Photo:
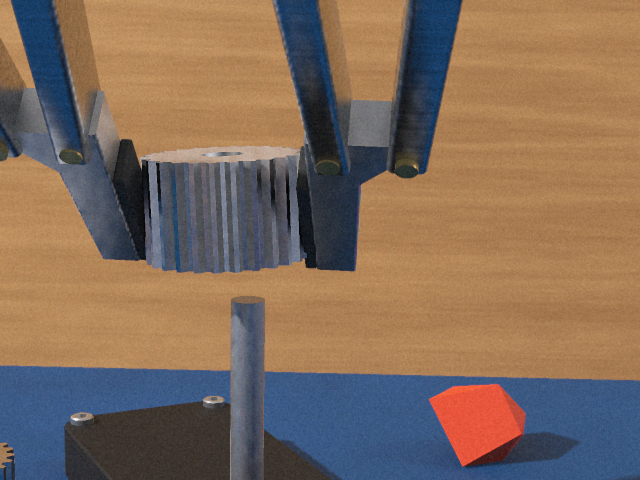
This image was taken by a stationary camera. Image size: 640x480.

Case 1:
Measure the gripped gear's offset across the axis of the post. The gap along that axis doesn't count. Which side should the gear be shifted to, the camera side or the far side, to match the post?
The far side, 7.2 mm.

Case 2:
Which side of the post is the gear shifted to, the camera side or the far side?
The camera side, 7.2 mm.

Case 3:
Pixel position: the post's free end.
(248, 299)

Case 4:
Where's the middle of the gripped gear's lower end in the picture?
(227, 257)

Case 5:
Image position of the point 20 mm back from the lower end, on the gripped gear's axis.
(223, 168)

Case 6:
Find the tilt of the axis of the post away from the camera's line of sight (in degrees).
77°

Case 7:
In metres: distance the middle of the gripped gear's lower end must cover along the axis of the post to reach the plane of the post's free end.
0.0113 m

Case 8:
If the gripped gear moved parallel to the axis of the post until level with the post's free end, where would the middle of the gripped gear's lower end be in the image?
(227, 306)

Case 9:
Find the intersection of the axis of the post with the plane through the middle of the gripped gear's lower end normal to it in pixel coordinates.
(248, 251)

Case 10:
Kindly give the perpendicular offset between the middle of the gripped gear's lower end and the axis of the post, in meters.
0.0086 m
